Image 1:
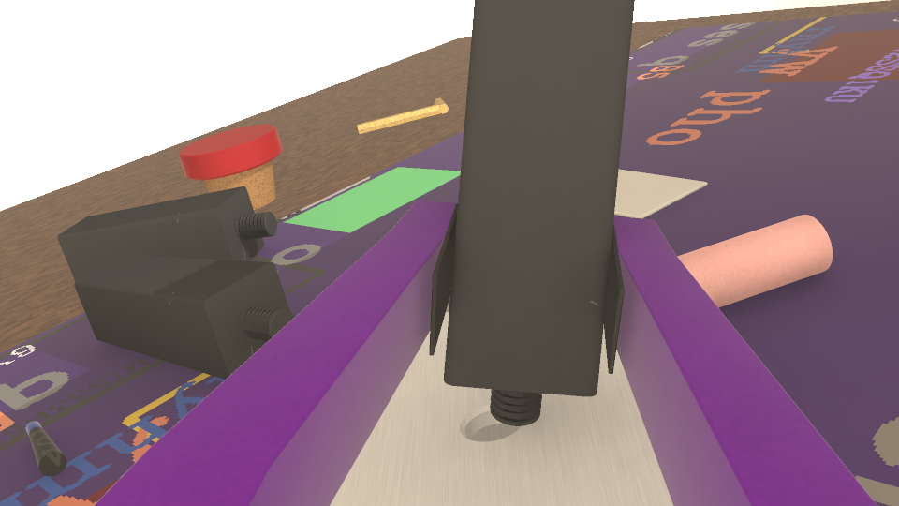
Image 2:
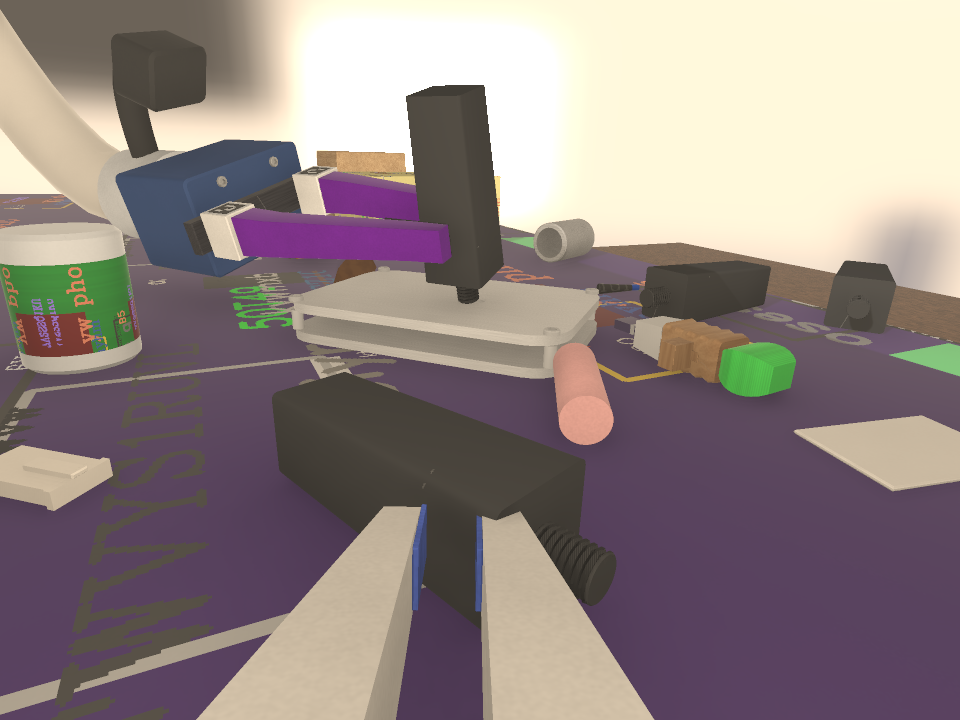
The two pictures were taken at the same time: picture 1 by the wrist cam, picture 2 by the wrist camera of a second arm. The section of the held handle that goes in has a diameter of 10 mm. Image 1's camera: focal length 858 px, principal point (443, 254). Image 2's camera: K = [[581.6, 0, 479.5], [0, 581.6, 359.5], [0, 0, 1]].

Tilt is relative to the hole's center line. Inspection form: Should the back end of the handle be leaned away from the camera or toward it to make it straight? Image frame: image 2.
The back end should be leaned 13.6° away from the camera.
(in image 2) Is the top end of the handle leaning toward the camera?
Yes
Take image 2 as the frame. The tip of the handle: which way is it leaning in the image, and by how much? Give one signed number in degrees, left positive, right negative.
-6.5°
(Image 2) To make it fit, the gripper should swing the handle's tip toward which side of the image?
Left
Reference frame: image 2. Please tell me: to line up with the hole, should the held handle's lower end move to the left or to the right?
Right
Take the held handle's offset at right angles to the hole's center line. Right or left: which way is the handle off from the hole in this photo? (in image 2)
It's off to the left.
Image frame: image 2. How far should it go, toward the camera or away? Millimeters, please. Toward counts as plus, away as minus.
-4.3 mm
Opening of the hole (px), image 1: (491, 422)
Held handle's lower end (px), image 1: (514, 412)
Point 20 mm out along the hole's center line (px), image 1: (470, 331)
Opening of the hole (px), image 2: (472, 299)
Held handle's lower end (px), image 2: (468, 299)
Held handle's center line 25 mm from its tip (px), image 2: (462, 247)
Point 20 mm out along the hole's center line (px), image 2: (473, 256)
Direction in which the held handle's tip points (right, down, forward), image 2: [0.09, 0.83, 0.55]
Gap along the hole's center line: 1.3 mm
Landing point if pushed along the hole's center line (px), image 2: (468, 301)
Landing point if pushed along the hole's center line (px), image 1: (516, 418)
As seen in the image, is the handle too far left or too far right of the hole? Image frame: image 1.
Too far right
